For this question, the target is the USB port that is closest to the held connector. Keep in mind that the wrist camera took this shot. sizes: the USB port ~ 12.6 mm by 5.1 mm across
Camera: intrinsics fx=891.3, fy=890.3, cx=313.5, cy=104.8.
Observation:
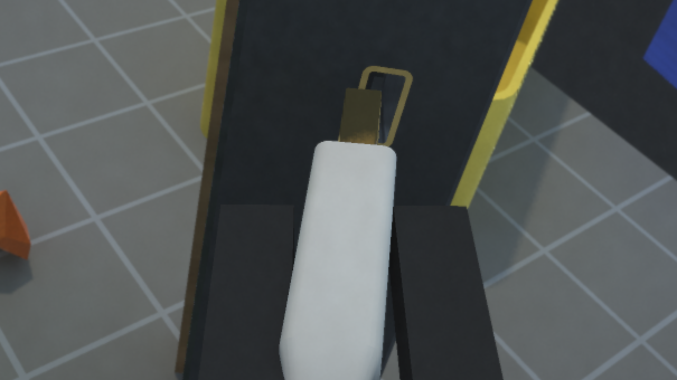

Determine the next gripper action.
Tilt the held connector's rear end 6 deg right, pivoting on its tip. Roll it 10 deg clockwise, as seen from its rear end. Shift the held connector 2.2 mm right and 4.1 mm farther from the camera. Then slide it straight in.

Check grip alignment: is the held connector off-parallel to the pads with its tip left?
no

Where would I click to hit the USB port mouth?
(378, 108)

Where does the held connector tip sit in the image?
(361, 124)

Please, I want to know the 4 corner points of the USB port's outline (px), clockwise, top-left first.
(370, 70), (406, 76), (385, 143), (350, 138)

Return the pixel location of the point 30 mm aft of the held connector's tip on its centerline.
(338, 311)

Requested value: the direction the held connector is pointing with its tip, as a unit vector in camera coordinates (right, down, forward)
[0.12, -0.63, 0.77]

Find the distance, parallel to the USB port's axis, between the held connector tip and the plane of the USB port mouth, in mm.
7.9 mm

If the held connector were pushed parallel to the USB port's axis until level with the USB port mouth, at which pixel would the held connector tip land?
(360, 86)

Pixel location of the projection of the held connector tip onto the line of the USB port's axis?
(380, 147)

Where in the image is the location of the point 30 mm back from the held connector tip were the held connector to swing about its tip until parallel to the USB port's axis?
(369, 315)
